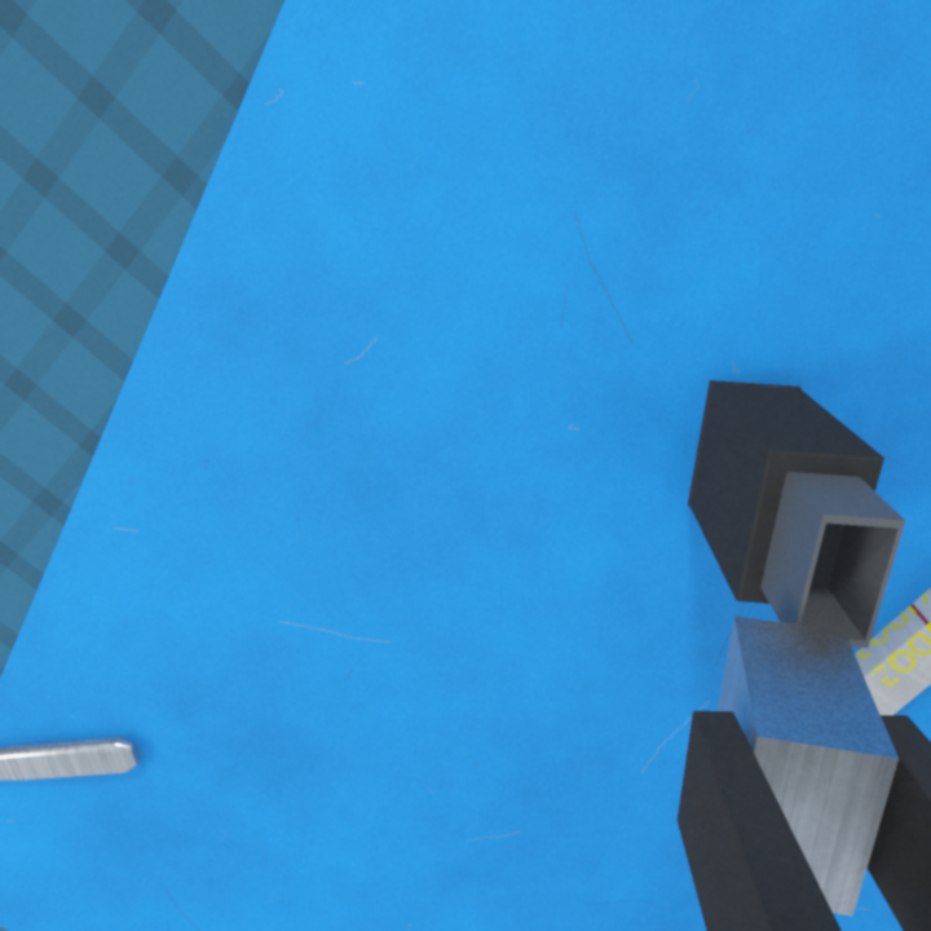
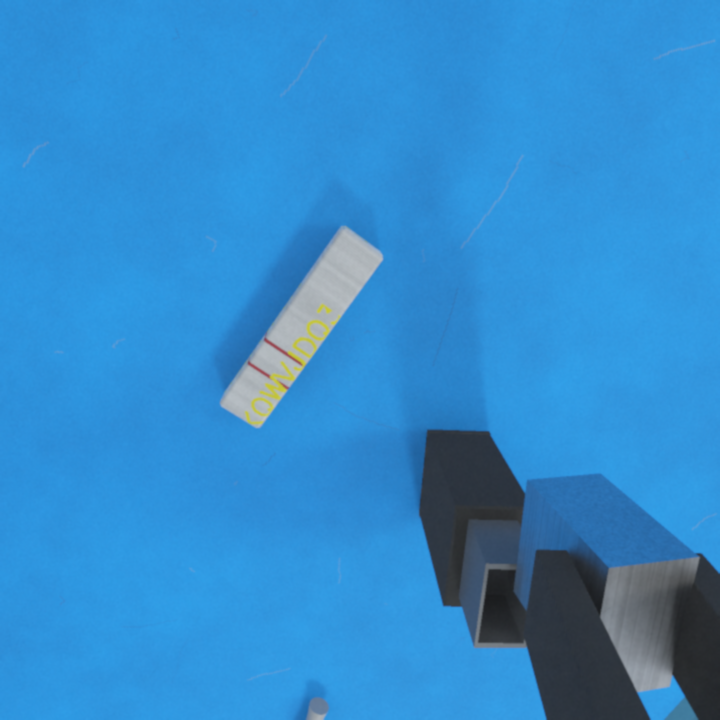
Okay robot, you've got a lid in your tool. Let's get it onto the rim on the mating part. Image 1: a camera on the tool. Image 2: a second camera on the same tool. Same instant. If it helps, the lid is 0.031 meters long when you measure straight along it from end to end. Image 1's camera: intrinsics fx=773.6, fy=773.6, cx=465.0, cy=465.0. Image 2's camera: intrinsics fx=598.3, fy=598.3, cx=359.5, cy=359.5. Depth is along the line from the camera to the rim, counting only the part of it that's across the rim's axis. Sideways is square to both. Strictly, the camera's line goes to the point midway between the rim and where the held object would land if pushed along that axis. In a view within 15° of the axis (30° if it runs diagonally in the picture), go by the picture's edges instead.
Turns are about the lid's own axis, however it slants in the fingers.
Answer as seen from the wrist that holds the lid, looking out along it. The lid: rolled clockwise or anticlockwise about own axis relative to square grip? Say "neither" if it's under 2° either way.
neither
